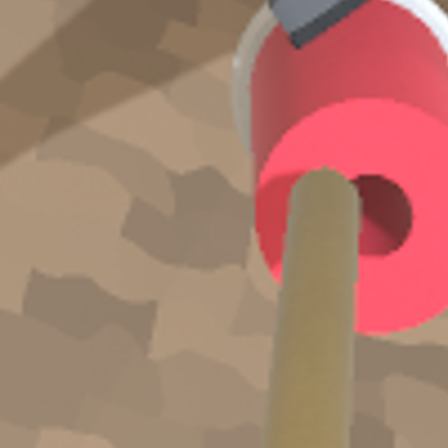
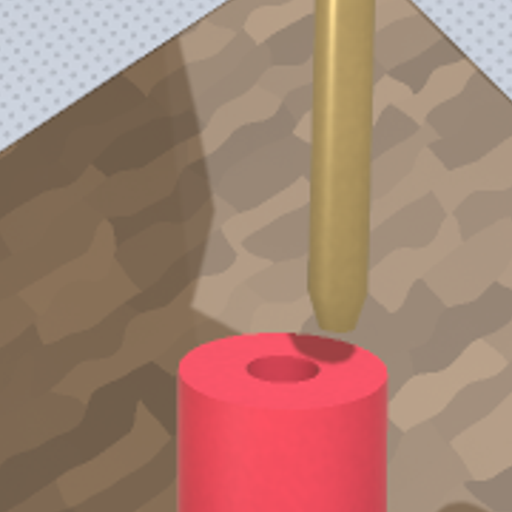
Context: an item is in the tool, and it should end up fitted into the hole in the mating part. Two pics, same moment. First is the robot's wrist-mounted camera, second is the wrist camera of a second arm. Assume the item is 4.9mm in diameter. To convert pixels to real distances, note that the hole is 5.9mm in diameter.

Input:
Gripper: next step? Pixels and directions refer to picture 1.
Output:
Swing the item's back end 4° right, pivoting on its tip. Shift the item 2.9 mm right and 3.4 mm farther from the camera. Then slide it straight in.
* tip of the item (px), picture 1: (326, 188)
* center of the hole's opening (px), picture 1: (371, 216)
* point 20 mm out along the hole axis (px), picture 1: (389, 332)
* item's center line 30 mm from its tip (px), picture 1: (310, 378)
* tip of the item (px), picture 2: (336, 327)
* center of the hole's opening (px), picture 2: (282, 368)
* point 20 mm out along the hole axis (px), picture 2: (283, 116)
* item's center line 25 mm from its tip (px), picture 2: (344, 10)
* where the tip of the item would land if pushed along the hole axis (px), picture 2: (336, 364)
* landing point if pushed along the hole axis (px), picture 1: (324, 172)
